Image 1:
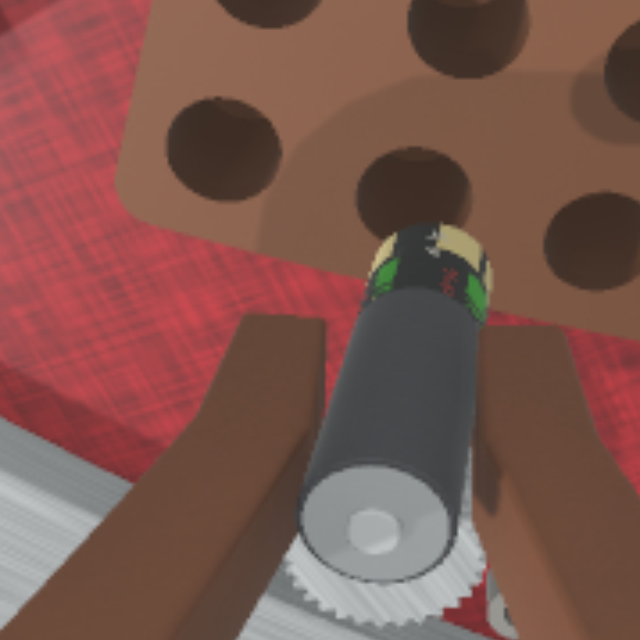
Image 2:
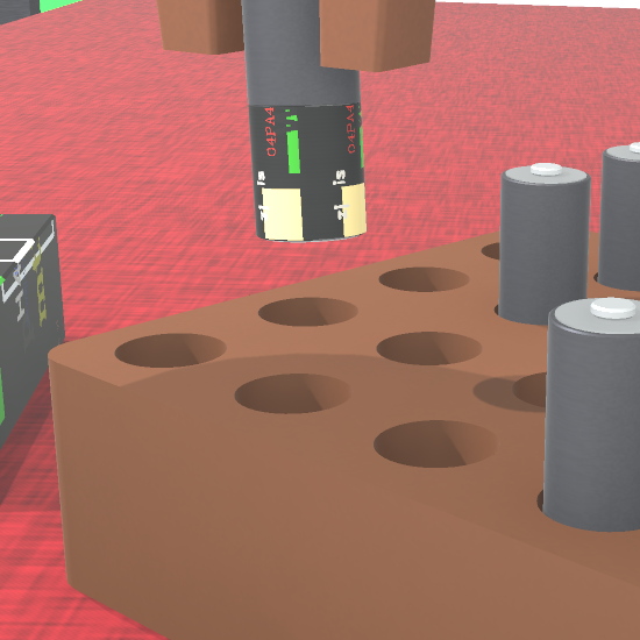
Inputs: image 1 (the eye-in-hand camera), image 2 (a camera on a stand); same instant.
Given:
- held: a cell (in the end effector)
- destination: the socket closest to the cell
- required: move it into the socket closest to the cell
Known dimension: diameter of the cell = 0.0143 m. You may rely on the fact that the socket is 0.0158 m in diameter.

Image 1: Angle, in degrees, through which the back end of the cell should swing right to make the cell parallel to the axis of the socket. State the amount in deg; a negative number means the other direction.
5
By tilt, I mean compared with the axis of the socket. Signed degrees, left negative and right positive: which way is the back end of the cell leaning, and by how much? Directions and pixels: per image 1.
-5°
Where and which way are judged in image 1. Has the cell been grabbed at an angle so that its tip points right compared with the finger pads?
Yes
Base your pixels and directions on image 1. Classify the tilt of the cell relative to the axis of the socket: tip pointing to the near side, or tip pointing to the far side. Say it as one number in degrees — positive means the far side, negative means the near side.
4
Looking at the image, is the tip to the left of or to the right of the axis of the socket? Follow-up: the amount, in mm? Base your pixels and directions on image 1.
3 mm right
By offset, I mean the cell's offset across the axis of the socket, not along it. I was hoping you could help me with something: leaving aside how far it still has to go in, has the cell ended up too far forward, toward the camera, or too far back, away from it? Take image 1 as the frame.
forward
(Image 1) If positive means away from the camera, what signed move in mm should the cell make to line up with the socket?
+1 mm
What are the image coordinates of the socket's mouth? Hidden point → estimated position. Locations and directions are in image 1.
(414, 199)
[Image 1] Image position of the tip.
(432, 275)
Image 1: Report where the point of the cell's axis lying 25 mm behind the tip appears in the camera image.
(408, 382)
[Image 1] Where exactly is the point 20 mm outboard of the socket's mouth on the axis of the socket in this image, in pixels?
(410, 276)
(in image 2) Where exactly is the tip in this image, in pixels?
(312, 235)
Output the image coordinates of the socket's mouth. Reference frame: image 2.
(294, 392)
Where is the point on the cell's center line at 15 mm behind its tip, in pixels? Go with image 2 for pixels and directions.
(305, 119)
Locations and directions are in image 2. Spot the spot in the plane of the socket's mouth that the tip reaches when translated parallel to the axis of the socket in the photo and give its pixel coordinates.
(316, 392)
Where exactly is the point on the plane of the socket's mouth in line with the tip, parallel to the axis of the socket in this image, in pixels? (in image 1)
(433, 190)
